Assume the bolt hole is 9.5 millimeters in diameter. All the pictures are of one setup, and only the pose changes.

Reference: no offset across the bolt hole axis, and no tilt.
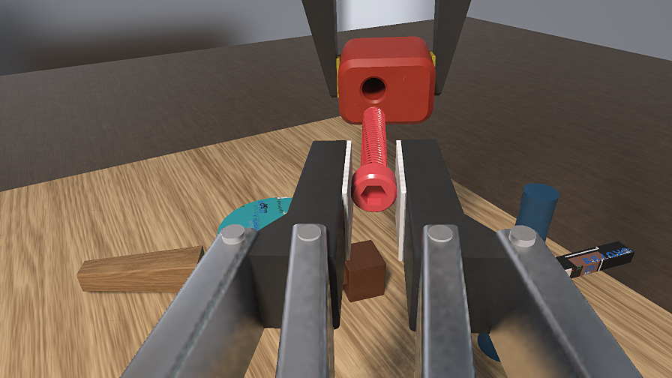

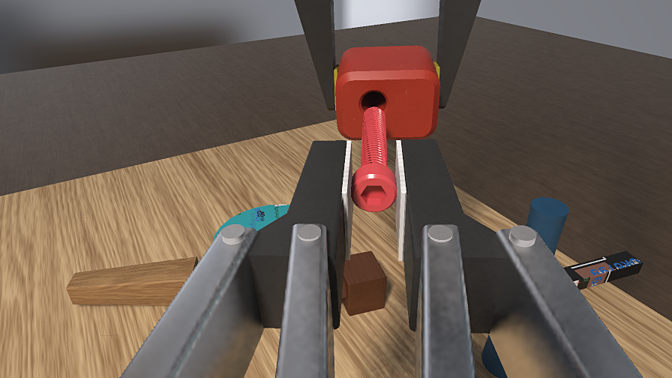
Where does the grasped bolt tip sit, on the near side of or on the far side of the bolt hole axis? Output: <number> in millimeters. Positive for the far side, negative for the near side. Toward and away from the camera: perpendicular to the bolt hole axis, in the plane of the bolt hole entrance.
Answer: 0.1
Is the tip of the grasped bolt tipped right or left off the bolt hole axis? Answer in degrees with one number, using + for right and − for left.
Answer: 0
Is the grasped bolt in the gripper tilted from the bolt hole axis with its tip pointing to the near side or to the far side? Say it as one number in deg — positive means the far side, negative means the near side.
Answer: 0
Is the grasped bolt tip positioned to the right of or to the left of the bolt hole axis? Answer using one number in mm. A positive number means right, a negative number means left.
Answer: 0.1
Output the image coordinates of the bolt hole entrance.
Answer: [373, 104]
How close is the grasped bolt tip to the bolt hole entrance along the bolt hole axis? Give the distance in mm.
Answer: 10.5 mm

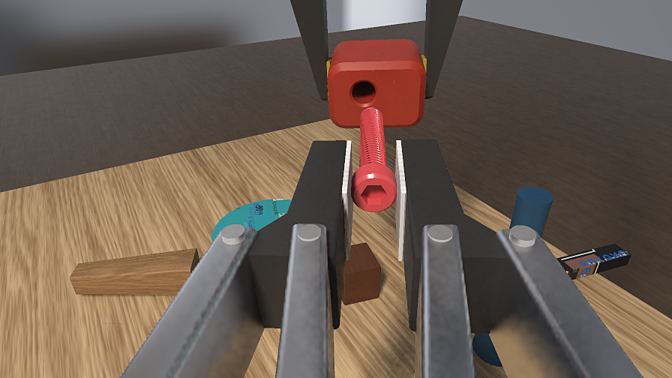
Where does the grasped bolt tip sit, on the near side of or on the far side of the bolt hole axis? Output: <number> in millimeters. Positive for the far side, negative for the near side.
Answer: -0.1
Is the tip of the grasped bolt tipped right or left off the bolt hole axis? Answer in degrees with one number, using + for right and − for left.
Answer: -1
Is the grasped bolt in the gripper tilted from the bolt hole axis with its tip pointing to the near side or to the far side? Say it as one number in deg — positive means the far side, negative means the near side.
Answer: 0
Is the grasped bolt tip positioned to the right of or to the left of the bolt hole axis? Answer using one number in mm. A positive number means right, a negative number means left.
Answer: 3.1
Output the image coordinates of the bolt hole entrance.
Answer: [363, 93]
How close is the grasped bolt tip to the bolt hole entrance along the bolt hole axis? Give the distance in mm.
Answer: 22.2 mm

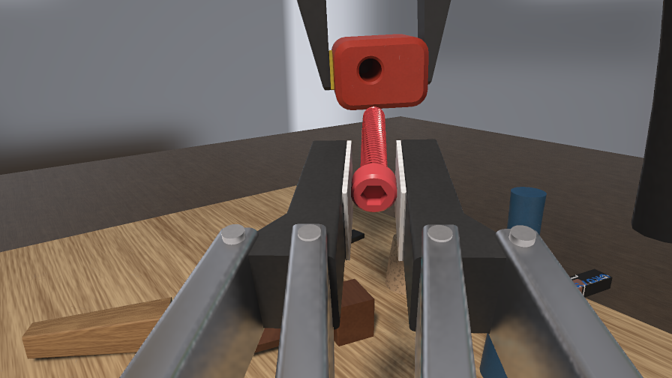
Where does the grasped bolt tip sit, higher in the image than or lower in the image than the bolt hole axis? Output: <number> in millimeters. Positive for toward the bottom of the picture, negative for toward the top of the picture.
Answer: 12.3
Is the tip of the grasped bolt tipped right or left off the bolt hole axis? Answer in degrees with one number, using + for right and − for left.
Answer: 7
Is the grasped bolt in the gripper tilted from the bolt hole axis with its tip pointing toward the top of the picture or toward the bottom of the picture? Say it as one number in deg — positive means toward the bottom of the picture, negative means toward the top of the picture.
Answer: -13
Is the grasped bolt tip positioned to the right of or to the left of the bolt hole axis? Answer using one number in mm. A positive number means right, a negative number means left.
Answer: -2.2
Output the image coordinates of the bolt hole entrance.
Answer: [370, 70]
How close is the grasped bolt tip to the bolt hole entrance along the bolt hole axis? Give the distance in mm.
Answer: Hard to tell when looking along the axis: roughly 17 to 38 mm. A look from the side would settle it.

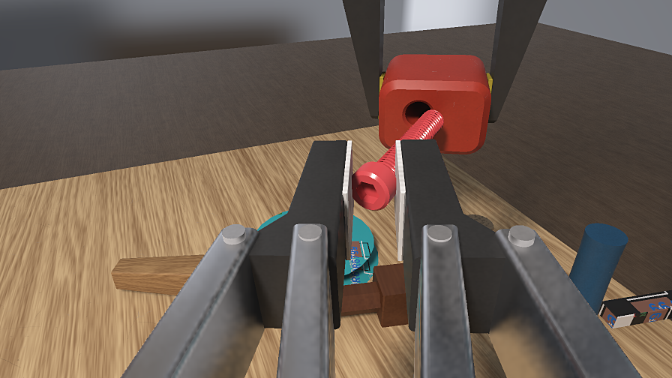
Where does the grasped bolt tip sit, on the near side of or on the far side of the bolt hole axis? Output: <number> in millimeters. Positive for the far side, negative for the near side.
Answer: -1.0
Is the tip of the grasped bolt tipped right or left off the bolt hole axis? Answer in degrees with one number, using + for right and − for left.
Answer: 19
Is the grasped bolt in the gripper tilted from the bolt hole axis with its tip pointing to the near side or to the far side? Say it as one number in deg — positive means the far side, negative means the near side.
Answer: -1
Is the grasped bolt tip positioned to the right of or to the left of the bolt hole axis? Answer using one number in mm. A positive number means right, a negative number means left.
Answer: 5.3
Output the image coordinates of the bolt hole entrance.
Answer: [418, 115]
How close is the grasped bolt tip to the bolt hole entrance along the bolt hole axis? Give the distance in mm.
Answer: 5.6 mm

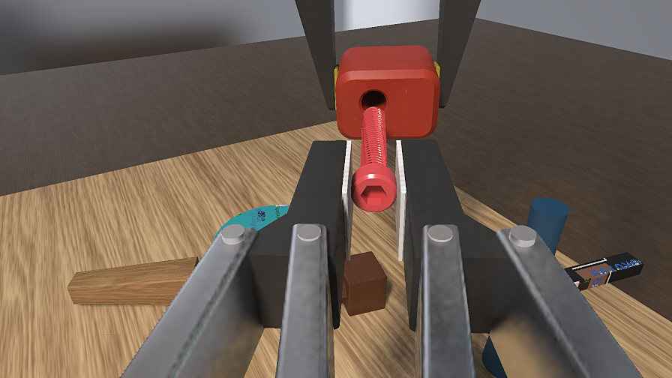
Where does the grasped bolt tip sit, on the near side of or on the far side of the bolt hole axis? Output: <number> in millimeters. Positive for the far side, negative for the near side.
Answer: 0.1
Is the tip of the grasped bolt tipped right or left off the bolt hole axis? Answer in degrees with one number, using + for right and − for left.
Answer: 0
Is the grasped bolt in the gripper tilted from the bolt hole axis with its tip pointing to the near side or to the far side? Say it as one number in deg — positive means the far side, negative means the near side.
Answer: 0
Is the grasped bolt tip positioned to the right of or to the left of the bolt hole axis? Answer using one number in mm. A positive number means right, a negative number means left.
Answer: 0.0
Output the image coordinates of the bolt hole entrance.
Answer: [373, 103]
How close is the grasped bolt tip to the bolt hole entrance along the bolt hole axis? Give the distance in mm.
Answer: 11.0 mm

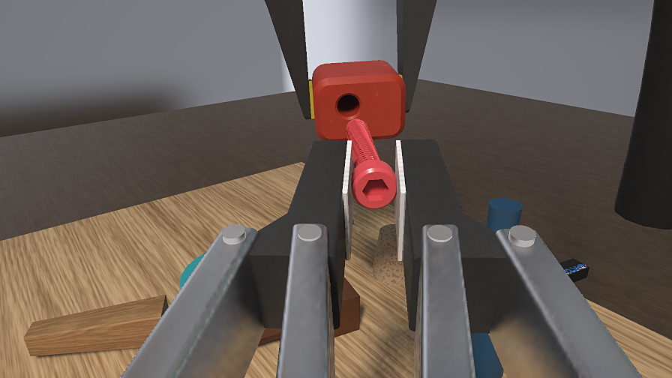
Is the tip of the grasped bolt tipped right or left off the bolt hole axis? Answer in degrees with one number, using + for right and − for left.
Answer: 0
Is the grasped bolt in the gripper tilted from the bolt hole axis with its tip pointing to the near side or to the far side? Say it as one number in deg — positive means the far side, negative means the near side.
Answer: 0
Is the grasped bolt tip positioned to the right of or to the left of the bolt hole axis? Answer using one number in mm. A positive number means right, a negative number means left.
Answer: 0.4
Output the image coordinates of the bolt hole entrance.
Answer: [348, 106]
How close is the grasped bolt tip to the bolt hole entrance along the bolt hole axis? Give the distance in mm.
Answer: 28.4 mm

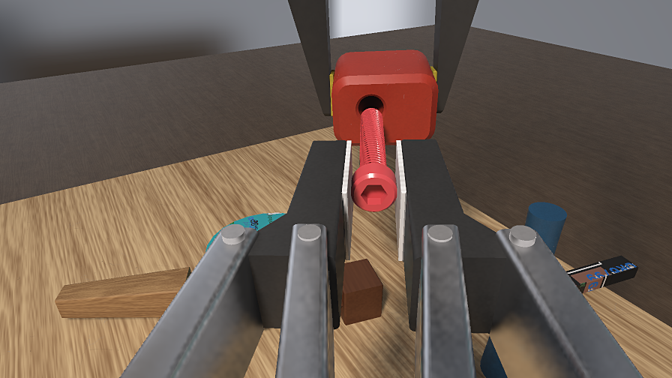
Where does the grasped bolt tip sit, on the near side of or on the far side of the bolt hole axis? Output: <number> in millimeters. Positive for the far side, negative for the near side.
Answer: 0.4
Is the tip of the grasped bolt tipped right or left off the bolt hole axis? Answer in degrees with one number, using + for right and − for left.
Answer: 0
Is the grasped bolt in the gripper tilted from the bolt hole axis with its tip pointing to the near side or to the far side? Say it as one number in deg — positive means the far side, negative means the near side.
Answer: 0
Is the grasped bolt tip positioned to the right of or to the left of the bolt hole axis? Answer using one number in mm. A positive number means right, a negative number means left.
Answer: 0.0
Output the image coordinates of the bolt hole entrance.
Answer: [371, 109]
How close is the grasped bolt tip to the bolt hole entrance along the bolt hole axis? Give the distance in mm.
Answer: 6.9 mm
